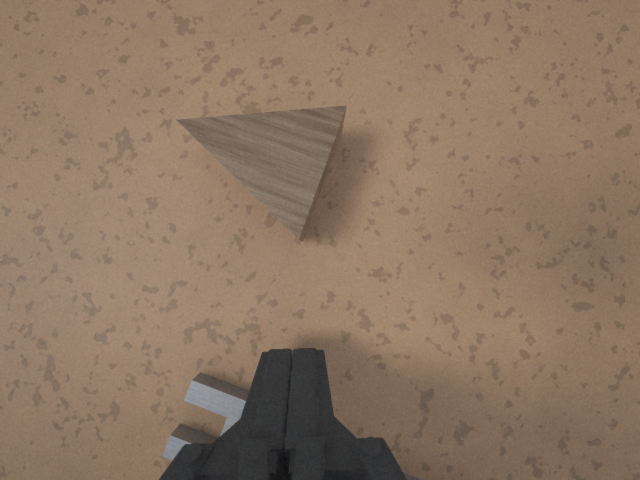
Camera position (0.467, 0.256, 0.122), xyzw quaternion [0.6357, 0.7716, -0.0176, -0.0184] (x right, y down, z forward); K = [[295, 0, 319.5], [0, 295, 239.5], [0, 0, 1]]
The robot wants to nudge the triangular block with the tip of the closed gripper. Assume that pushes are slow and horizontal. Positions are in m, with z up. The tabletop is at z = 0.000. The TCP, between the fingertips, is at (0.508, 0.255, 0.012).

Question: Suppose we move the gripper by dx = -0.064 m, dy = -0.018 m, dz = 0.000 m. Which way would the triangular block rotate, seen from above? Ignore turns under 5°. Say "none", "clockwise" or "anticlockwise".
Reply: anticlockwise
